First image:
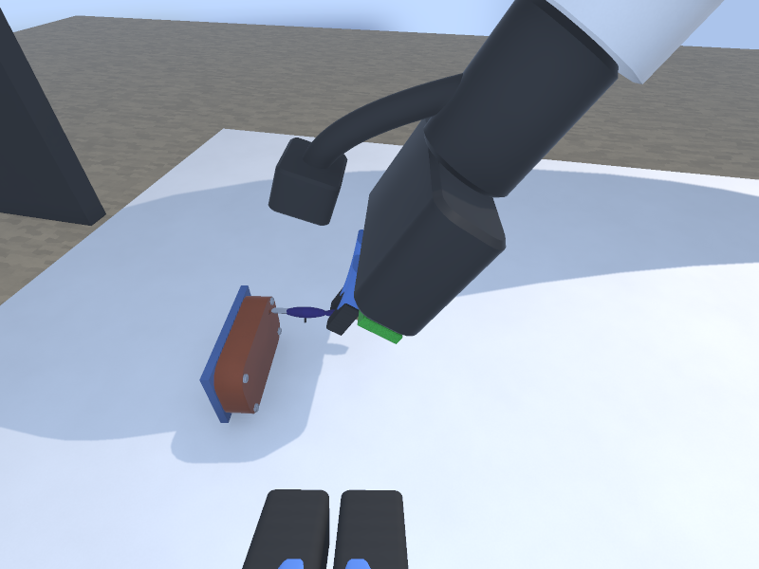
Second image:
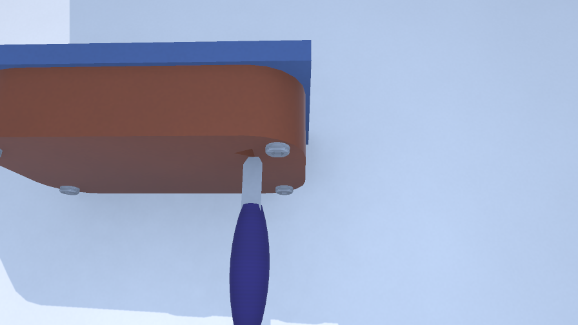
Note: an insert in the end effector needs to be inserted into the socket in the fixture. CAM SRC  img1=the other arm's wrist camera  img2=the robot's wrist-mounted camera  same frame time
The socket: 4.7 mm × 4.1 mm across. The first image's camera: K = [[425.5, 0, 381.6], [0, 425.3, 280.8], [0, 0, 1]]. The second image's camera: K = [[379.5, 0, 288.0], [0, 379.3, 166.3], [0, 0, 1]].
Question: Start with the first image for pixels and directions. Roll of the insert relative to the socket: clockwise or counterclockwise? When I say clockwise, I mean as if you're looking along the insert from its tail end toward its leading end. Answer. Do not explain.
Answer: Clockwise
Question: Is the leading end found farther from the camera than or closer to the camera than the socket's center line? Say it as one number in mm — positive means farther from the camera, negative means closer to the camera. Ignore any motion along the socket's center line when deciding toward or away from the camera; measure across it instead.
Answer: 1
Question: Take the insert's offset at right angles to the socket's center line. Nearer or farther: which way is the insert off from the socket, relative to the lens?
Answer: Farther
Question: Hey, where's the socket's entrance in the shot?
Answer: (269, 312)
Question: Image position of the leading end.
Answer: (271, 311)
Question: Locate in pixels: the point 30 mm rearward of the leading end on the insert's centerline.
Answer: (319, 312)
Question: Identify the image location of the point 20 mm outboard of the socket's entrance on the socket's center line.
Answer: (301, 313)
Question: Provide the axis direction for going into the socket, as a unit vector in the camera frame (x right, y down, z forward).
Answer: [-1.00, -0.03, 0.04]
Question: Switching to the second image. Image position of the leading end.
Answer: (254, 157)
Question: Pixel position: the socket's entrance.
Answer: (247, 153)
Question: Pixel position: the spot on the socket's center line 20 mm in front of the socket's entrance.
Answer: (242, 253)
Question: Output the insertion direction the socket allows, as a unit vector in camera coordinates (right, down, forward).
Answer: [0.01, -0.94, 0.33]
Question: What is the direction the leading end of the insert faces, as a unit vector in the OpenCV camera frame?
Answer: [0.01, -0.94, 0.33]
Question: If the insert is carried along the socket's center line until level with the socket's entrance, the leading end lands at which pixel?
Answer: (254, 154)
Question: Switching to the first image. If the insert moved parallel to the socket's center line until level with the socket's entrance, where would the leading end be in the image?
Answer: (270, 311)
